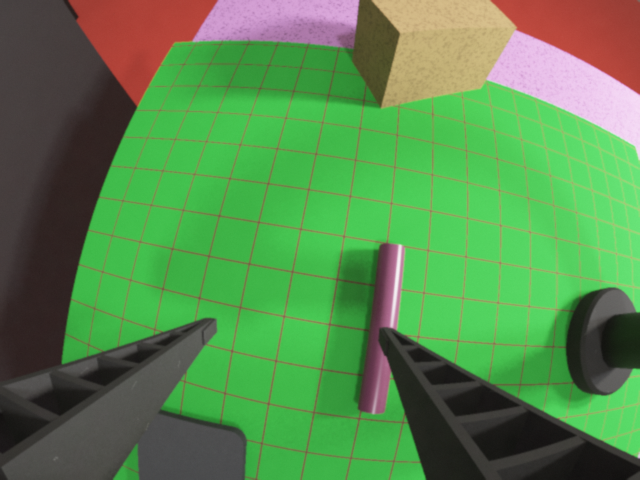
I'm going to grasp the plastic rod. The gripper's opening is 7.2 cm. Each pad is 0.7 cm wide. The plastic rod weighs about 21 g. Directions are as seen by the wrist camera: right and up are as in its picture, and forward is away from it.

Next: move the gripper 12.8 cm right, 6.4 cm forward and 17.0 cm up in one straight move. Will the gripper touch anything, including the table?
Yes
